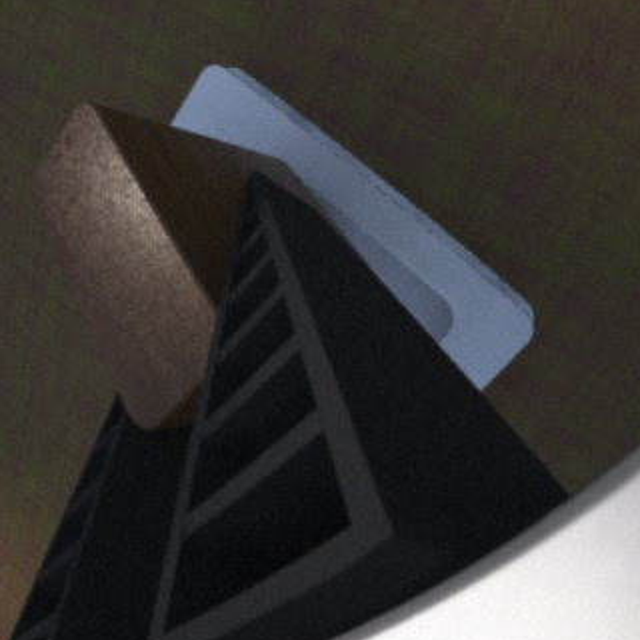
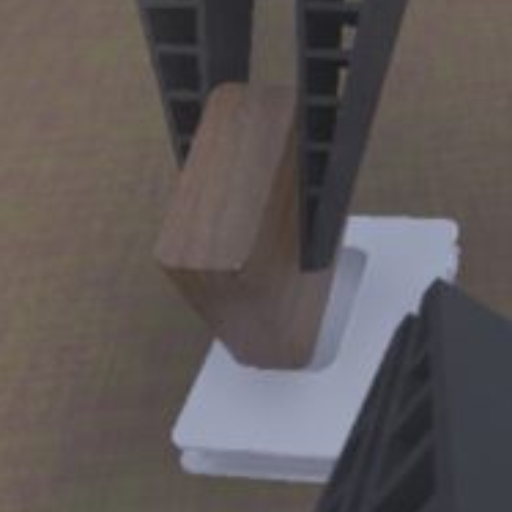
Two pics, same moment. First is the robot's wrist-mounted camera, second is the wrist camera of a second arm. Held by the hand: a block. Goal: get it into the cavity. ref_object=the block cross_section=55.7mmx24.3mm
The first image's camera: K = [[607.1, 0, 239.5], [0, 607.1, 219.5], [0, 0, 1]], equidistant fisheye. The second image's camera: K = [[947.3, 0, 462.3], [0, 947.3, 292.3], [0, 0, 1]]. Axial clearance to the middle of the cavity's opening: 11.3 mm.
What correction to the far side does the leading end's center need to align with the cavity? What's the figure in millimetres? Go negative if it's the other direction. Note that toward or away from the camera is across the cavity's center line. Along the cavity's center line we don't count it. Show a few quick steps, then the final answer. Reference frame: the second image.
The second image: leading end at (293, 283), cavity at (309, 301)
The first image: leading end at (308, 269), cavity at (336, 278)
Let g be the gap along the axis, d the offset away from the second image's camera, and s the offset to the right in the second image
s ≈ -3.8 mm
In the second image it looks 6.0 mm out along the axis: 0.77 g + 0.64 d + 0.01 s = 6.0
In the first image it looks -5.6 mm across the axis (down is positive): 0.84 d + 0.55 s = -5.6
Solving: g = 11.3 mm, d = -4.2 mm
So: 4.2

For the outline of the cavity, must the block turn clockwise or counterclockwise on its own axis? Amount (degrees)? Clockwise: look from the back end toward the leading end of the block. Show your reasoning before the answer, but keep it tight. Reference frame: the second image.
Across its leading end, its midline runs from (255, 280) to (330, 286)
Matched to the cavity, that would run from (255, 283) to (331, 284)
So it's rolled about 4° clockwise
So: 4° counterclockwise

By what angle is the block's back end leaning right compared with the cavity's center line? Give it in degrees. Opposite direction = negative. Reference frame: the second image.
-10

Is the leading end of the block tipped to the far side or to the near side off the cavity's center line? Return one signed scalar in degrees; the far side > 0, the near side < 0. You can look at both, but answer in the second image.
18
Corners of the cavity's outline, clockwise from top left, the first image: (276, 159), (464, 317), (391, 393), (220, 242)
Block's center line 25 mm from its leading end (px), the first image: (235, 262)
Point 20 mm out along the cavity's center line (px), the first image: (307, 301)
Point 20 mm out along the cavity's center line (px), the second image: (299, 249)
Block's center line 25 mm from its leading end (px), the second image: (266, 237)
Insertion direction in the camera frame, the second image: [0.05, 0.76, 0.64]
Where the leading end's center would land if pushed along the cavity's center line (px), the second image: (299, 312)
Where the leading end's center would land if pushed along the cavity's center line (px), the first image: (324, 258)
